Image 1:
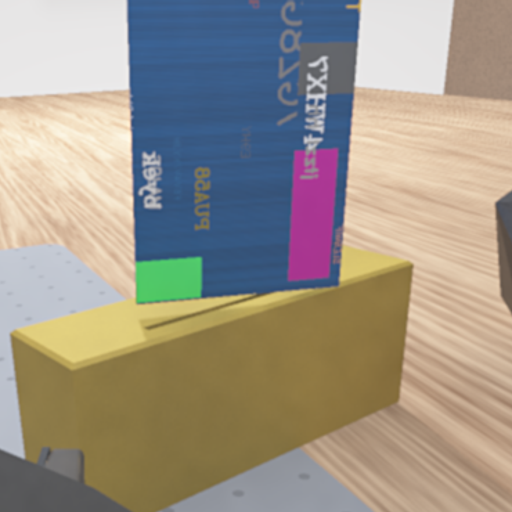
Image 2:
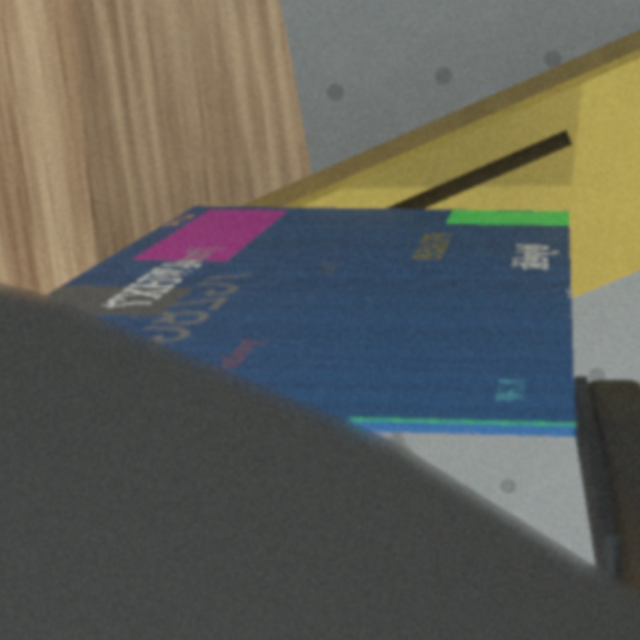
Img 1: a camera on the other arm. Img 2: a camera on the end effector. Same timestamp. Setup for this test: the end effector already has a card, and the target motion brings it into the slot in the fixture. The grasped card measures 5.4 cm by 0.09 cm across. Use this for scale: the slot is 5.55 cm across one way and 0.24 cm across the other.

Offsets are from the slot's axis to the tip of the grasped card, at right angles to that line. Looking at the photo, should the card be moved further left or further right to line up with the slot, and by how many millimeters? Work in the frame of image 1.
Further left, 2 mm
